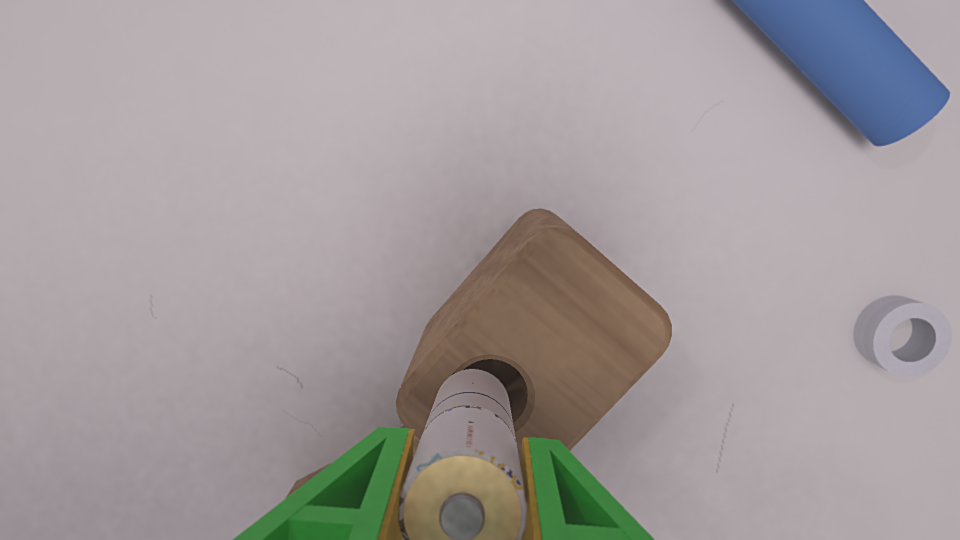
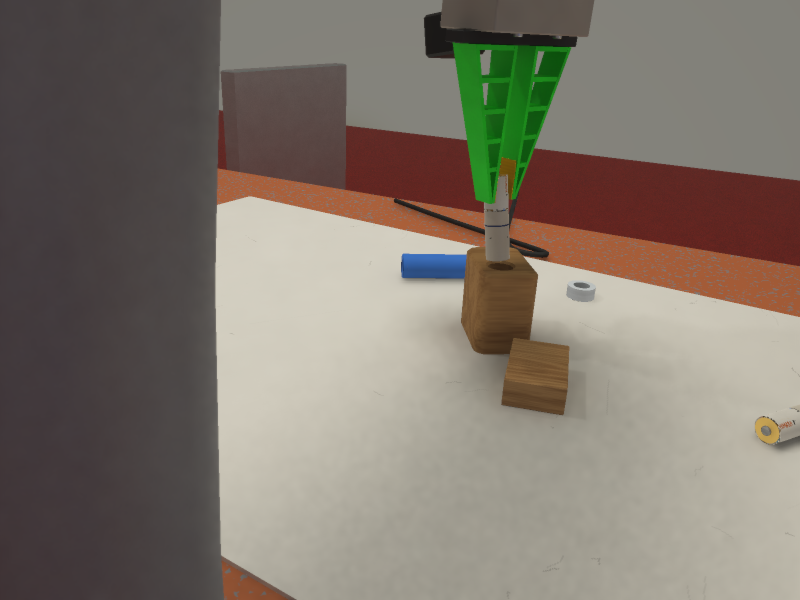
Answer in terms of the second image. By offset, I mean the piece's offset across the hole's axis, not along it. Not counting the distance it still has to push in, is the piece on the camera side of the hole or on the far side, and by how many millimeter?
On the camera side, 2.7 mm.
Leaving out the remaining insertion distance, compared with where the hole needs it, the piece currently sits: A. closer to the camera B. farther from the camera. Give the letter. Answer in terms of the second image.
A
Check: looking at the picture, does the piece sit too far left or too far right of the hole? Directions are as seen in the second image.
Too far left
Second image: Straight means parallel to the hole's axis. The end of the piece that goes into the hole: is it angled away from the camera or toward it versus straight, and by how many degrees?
Toward the camera, 5.9°
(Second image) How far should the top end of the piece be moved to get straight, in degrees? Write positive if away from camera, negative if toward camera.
-5.9°
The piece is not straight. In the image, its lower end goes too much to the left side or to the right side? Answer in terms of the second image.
right
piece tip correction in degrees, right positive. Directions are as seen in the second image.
-7.5
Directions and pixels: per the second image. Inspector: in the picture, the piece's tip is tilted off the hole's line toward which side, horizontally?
Right
